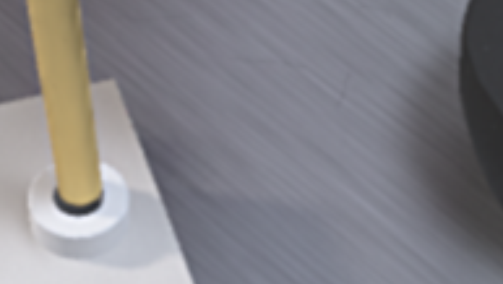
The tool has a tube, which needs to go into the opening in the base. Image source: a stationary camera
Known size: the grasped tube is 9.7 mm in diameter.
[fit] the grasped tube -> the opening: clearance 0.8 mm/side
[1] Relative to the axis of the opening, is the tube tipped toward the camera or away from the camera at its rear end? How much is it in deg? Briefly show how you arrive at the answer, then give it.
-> Tip at (80,186)
50 mm back along its center line: (57,28)
If it were straight, that would be at (72,26)
The difference has a component of 0.4 px toward the camera
At about 3.81 px/mm, that's 0.4 / 3.81 = 0.1 mm
Its rear end leans asin(0.1 / 50) = 0° that way
Answer: 0 degrees

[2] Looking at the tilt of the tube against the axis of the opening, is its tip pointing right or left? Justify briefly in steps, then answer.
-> Tip at (80,186)
50 mm back along its center line: (57,28)
If it were straight, that would be at (72,26)
The difference has a component of 15.6 px left
At about 5.18 px/mm, that's 15.6 / 5.18 = 3.0 mm
Its rear end leans asin(3.0 / 50) = 3° that way, so its tip points right
Answer: right
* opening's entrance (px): (78,196)
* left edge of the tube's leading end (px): (58,188)
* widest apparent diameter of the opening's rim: 52 px
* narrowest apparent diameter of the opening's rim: 41 px
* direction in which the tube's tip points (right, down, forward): [0.05, 0.57, 0.82]
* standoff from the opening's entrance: 2.7 mm
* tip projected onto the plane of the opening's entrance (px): (80,194)
